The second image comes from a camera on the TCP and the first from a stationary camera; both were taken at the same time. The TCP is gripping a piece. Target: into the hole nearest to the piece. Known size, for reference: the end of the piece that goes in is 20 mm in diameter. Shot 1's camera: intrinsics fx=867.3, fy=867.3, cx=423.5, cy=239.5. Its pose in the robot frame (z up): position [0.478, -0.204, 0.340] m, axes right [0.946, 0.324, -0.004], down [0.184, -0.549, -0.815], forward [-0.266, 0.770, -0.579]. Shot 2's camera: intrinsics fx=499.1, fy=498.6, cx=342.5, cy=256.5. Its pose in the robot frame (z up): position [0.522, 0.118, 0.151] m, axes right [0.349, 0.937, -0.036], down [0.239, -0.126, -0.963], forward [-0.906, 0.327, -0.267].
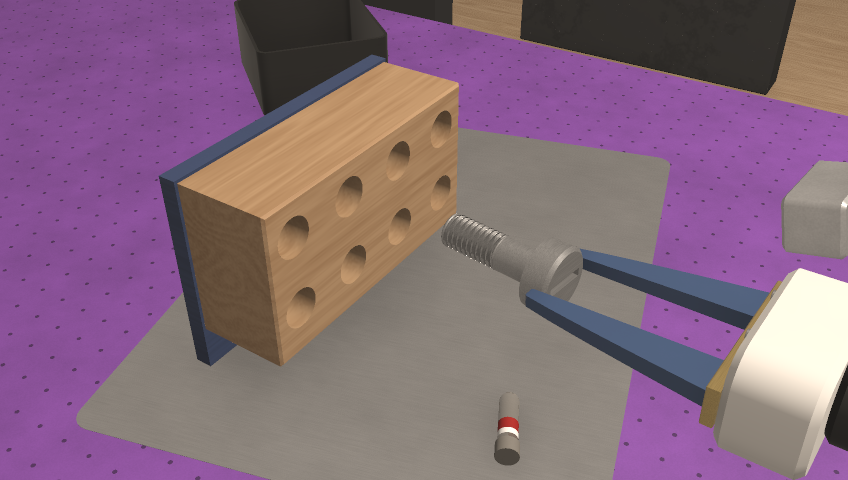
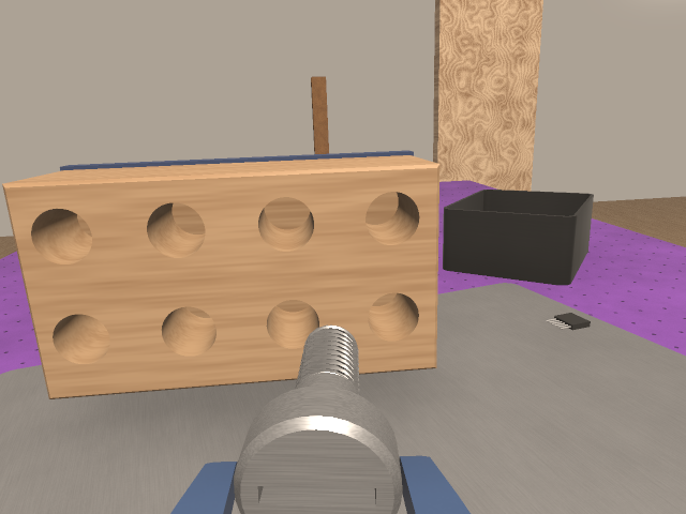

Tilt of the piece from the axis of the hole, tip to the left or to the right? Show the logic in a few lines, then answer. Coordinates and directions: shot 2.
Tip at x=331, y=349
50 mm back along its center line: x=323, y=433
If it were straight, that would be at x=345, y=432
The difference has a component of 22.2 px to the left
At about 3.79 px/mm, that's 22.2 / 3.79 = 5.9 mm
Its back end leans asin(5.9 / 50) = 7° that way, so its tip points to the right
Answer: Right

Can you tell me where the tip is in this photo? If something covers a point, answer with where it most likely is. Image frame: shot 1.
x=451, y=229

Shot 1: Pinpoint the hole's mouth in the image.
x=399, y=226

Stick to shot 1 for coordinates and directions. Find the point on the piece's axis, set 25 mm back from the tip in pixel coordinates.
x=488, y=246

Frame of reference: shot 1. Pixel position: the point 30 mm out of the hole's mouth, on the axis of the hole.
x=446, y=244

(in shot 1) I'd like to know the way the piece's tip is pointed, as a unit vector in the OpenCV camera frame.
[-0.76, -0.37, 0.53]

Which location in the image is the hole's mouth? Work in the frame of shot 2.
x=293, y=324

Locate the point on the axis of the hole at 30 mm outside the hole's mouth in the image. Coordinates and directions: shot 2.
x=293, y=358

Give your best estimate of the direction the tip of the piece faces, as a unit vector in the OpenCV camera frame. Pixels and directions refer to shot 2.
[0.02, -0.27, 0.96]

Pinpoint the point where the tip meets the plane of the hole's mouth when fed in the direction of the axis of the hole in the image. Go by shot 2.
x=326, y=322

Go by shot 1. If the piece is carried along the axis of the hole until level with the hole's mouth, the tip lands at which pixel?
x=413, y=215
